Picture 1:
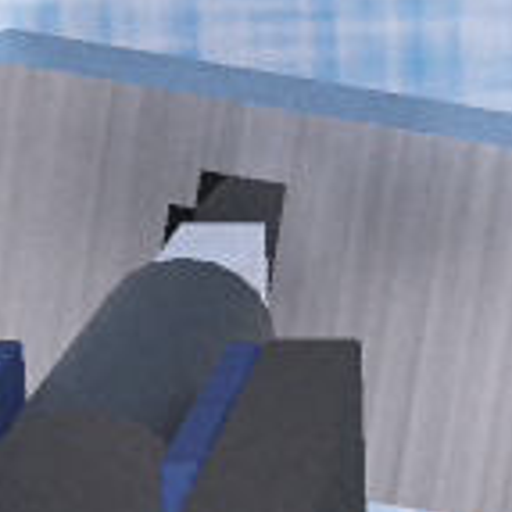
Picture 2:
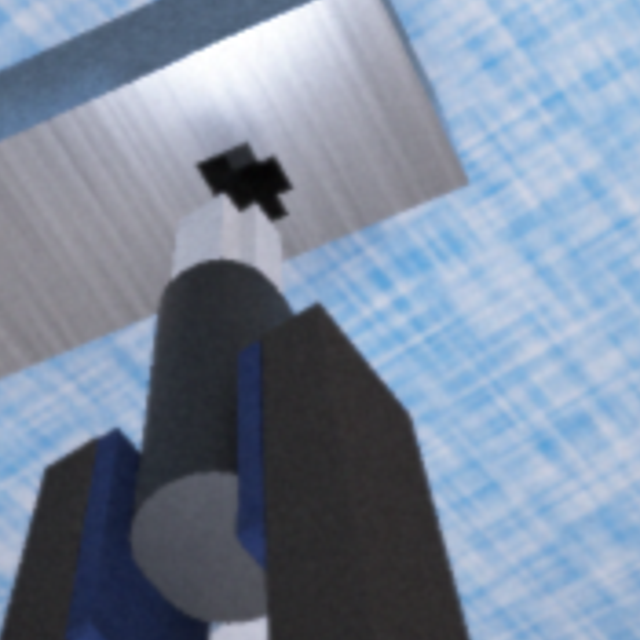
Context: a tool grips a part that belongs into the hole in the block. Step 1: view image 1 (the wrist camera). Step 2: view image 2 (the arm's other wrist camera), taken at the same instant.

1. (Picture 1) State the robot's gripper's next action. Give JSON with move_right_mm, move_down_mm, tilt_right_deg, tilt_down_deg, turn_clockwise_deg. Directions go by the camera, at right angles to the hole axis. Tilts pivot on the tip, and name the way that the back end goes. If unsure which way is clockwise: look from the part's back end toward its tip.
{"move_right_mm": -1.3, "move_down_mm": -1.5, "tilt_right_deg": 1, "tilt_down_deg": -6, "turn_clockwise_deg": 10}
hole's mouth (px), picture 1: x=232, y=247
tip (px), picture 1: x=226, y=292
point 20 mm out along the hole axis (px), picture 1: x=188, y=298
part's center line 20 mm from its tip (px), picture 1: x=174, y=379
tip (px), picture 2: x=229, y=241
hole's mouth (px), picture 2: x=242, y=189
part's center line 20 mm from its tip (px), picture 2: x=226, y=348
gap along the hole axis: 11.0 mm
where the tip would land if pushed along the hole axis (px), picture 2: x=227, y=187
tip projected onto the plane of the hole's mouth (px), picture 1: x=248, y=264

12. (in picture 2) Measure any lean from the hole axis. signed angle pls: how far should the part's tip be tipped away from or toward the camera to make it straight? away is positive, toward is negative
-6°

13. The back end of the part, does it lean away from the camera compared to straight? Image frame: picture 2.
No

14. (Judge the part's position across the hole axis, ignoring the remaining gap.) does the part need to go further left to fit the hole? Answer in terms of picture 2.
no

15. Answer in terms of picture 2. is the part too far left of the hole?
yes
